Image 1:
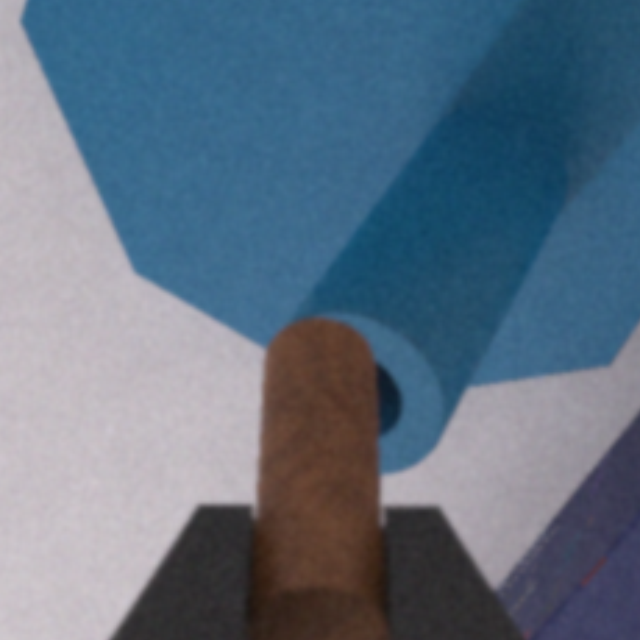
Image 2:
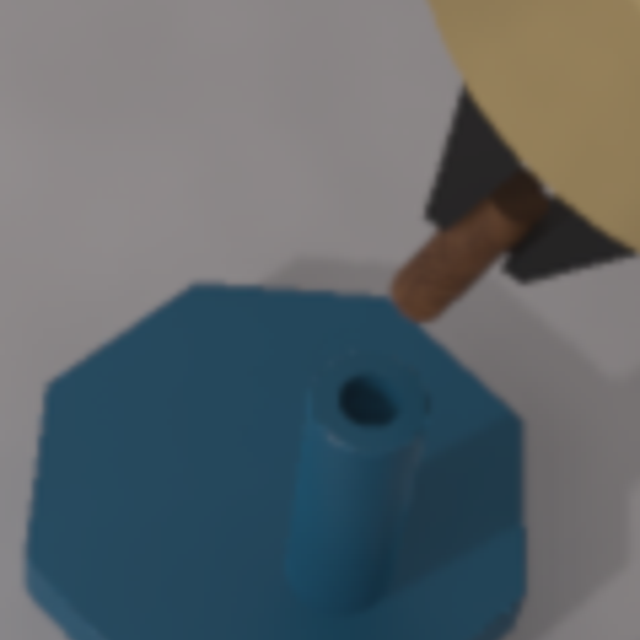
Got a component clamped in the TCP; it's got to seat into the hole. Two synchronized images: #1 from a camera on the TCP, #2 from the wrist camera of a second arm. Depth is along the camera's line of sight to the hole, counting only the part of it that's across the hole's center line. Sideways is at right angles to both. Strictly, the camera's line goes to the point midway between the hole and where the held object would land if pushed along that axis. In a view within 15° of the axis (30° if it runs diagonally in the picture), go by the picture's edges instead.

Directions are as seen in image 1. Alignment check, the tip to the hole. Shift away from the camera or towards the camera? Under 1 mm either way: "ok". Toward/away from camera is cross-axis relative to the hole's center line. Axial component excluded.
Away
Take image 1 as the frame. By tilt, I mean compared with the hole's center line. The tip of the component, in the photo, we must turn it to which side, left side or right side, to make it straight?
right
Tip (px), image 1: [319, 365]
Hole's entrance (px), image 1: [353, 396]
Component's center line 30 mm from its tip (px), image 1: [318, 593]
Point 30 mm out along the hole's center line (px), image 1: [239, 576]
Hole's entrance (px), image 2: [370, 400]
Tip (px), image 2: [419, 294]
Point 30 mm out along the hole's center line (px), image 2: [390, 288]
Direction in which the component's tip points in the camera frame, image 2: [-0.25, 0.40, 0.88]
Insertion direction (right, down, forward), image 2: [0.04, 0.57, 0.82]
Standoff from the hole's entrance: 14 mm
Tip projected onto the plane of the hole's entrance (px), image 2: [408, 347]
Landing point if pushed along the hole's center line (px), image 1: [371, 289]
